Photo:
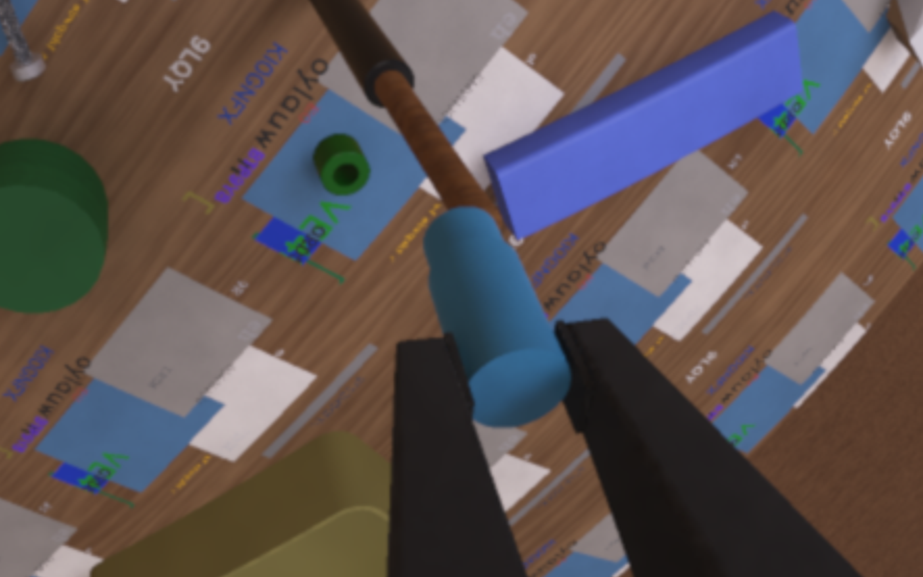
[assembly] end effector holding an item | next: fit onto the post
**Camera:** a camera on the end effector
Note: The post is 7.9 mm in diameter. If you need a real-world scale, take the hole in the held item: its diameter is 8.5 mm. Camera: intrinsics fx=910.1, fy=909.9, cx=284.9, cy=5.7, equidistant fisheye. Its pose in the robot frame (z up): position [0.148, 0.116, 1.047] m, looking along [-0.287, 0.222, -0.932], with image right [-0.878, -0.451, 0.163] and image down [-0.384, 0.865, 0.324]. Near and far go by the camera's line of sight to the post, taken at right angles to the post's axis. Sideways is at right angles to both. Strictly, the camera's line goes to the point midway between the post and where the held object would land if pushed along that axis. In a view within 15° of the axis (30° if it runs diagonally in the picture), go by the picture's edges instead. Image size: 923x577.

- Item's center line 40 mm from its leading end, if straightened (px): (545, 381)
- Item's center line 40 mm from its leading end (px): (516, 387)

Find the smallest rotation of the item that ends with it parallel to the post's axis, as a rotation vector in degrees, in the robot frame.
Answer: [3, -5, 0]

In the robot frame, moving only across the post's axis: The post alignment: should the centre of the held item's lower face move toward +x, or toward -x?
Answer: -x
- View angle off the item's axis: 37.1°

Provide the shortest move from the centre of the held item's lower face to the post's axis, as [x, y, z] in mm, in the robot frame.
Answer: [-3.3, -3.4, 0.0]
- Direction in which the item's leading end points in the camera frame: [-0.05, -0.34, 0.94]

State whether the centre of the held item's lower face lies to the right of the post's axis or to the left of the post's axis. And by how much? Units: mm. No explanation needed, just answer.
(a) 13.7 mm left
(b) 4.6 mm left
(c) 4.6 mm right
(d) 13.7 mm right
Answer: b

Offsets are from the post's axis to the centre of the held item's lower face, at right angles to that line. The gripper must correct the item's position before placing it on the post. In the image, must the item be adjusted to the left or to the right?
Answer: To the right
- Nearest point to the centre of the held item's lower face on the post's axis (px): (483, 228)

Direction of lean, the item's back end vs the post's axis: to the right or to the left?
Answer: Left

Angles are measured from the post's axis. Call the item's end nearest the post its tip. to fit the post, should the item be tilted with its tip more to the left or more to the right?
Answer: left
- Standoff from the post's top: 0.9 mm
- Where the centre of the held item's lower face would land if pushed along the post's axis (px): (458, 235)
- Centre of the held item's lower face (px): (460, 238)
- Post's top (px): (482, 225)
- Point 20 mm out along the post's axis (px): (522, 288)
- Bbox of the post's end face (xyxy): [462, 207, 501, 243]

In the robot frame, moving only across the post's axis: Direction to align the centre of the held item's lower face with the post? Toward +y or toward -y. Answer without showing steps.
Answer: -y
